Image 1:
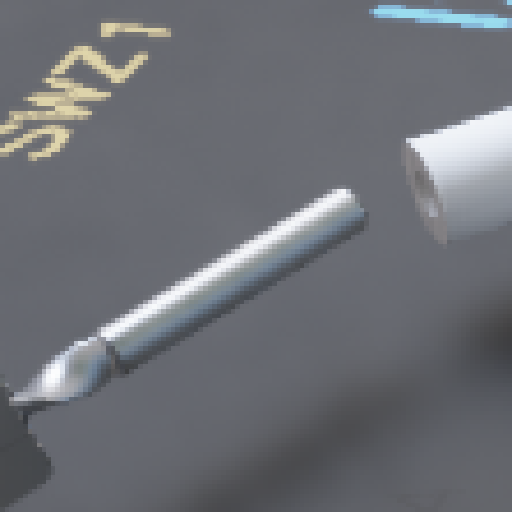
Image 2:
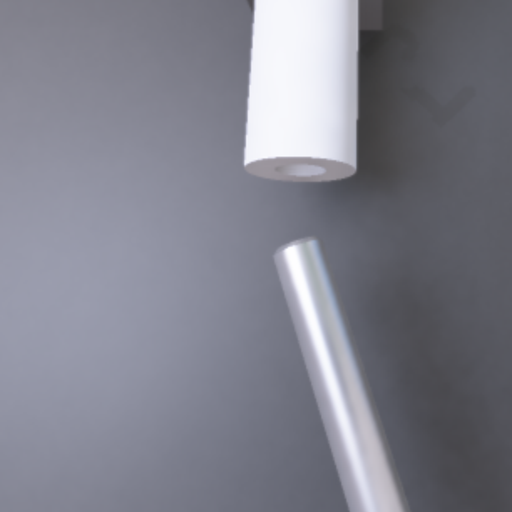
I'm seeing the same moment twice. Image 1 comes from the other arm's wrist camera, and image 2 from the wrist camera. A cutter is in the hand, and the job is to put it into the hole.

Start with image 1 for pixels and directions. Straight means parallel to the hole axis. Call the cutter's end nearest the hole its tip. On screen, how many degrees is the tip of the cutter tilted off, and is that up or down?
11.2°, up

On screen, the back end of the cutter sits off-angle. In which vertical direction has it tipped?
Down

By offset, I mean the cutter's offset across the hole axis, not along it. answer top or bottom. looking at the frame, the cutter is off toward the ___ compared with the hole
top

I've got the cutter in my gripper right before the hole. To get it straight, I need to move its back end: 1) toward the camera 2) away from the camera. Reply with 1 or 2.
2

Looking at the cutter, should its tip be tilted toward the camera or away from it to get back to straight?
toward

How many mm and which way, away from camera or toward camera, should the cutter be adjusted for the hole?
0.7 mm away from the camera.

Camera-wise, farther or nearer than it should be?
Nearer
